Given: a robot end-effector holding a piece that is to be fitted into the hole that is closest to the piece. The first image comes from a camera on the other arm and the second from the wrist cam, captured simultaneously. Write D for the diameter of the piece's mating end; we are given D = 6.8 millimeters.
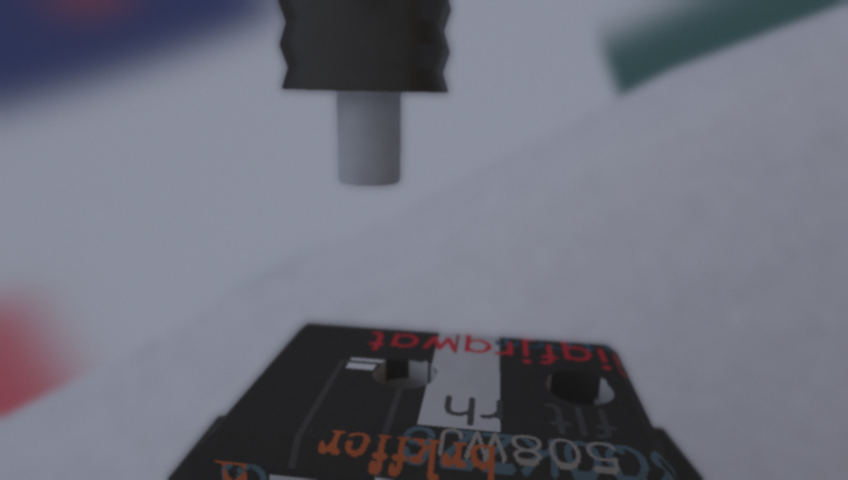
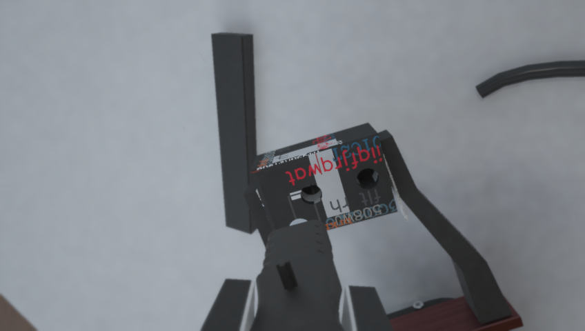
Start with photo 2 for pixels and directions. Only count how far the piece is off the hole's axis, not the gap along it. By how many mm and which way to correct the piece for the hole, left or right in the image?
4 mm right

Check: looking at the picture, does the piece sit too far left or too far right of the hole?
Too far left

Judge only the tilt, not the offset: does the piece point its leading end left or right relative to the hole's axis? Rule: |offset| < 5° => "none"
none

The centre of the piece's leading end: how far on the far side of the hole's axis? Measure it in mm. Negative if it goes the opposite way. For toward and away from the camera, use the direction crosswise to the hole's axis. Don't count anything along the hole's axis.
2

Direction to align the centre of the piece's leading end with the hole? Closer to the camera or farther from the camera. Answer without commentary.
Closer
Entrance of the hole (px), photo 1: (404, 372)
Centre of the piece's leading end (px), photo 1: (369, 181)
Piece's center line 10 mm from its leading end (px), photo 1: (368, 86)
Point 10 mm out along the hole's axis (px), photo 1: (405, 293)
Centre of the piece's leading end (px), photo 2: (300, 228)
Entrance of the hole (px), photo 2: (311, 194)
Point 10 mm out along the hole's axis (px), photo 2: (311, 205)
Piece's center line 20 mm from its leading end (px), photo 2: (299, 265)
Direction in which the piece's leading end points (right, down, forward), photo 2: [0.03, -0.29, 0.96]
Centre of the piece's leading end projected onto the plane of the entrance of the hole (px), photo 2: (301, 199)
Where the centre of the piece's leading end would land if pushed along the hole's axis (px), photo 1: (370, 372)
